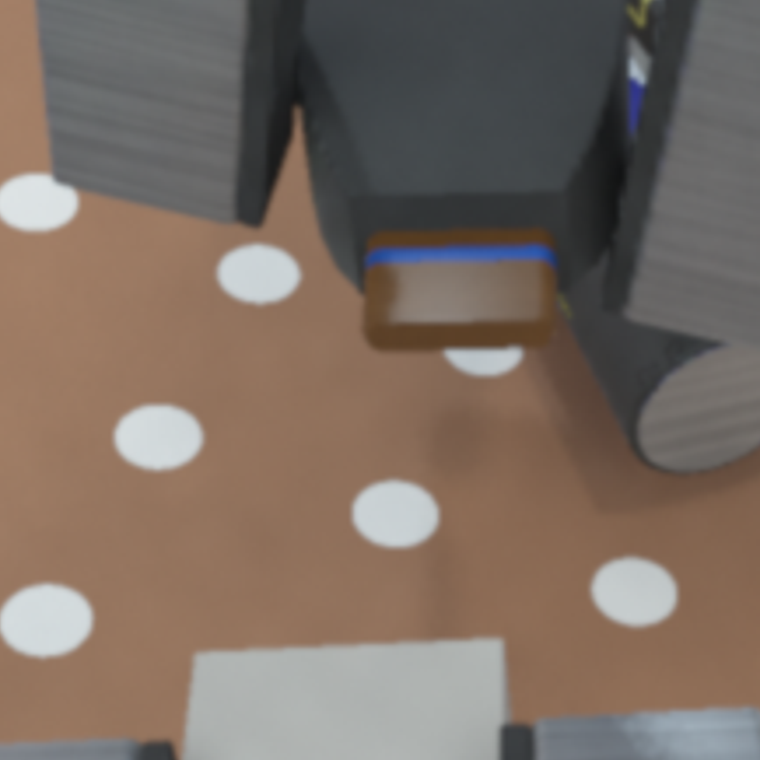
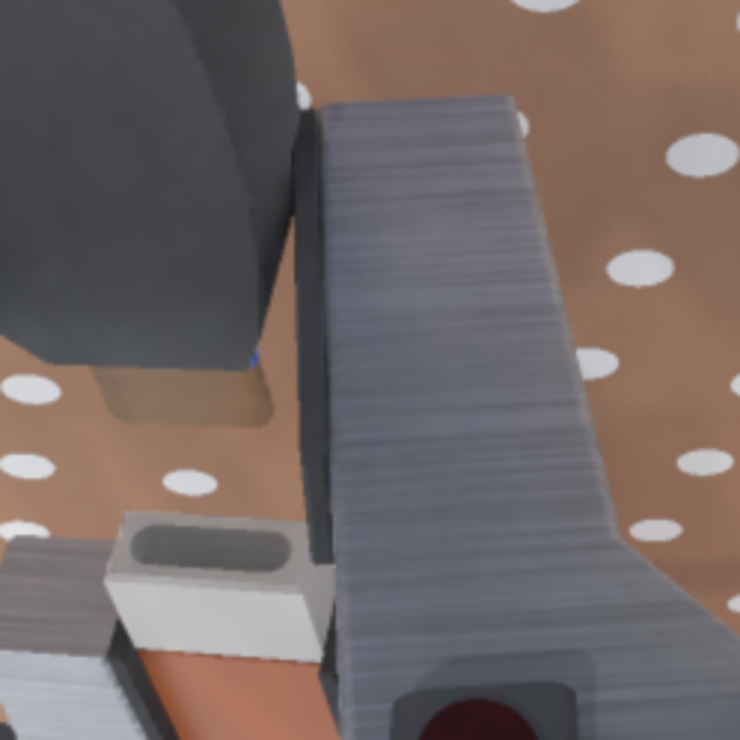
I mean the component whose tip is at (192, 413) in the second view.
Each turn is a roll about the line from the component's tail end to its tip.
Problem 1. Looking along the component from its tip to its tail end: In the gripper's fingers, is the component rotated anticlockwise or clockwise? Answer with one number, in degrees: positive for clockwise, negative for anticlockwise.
-12
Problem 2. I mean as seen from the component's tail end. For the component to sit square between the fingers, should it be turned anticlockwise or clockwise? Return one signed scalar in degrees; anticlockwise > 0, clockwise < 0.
12
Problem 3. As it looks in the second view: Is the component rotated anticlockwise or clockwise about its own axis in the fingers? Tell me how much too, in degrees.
12 deg clockwise
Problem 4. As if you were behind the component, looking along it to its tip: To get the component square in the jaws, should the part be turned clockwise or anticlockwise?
anticlockwise
